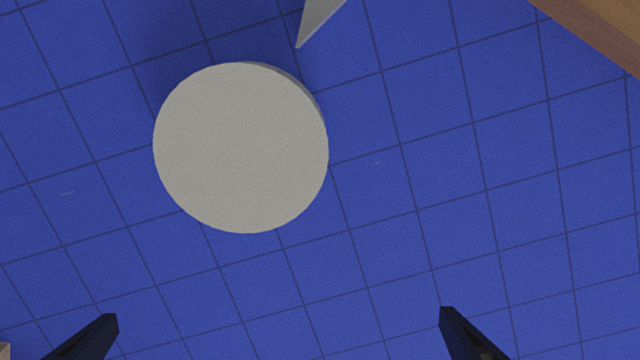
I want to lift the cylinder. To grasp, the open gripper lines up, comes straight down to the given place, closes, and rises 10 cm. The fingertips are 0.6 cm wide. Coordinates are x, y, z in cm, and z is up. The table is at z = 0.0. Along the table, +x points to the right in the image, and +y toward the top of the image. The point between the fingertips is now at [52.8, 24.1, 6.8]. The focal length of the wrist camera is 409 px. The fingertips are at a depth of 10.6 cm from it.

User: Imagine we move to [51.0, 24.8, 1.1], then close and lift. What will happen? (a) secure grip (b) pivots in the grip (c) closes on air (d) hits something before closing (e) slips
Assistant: e
